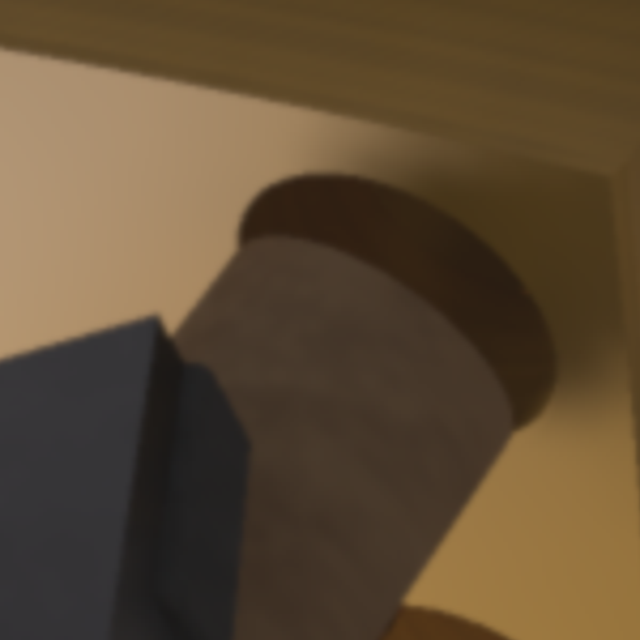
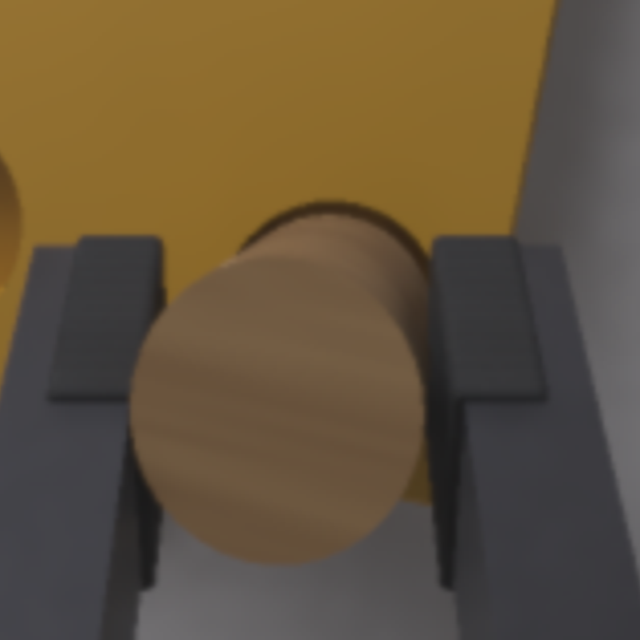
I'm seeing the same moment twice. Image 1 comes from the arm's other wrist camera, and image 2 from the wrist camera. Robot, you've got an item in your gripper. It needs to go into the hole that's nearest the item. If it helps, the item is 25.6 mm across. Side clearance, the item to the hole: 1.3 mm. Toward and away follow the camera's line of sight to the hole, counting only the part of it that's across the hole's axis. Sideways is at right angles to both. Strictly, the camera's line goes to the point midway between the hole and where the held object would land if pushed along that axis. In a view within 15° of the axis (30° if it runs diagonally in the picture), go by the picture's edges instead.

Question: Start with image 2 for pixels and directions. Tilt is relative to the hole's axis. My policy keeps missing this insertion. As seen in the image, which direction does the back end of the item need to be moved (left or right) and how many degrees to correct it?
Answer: Right, 6 degrees
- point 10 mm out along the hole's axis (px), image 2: [333, 335]
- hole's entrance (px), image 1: [392, 312]
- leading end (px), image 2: [329, 323]
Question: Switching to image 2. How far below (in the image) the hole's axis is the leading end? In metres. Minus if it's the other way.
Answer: 0.000
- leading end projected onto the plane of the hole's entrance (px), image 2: [328, 313]
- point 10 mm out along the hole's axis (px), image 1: [330, 401]
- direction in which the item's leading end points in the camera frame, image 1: [0.52, -0.80, 0.29]
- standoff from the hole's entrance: 0.004 m
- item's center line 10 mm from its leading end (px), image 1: [297, 452]
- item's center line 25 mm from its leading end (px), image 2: [308, 356]
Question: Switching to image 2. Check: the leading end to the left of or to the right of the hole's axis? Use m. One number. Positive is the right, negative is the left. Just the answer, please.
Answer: 0.000
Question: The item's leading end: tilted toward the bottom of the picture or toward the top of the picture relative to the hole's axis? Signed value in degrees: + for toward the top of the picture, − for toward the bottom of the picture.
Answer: -7
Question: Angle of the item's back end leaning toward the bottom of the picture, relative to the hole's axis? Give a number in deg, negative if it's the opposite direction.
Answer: -7
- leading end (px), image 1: [368, 353]
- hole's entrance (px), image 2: [331, 313]
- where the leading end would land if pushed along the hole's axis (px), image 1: [394, 316]
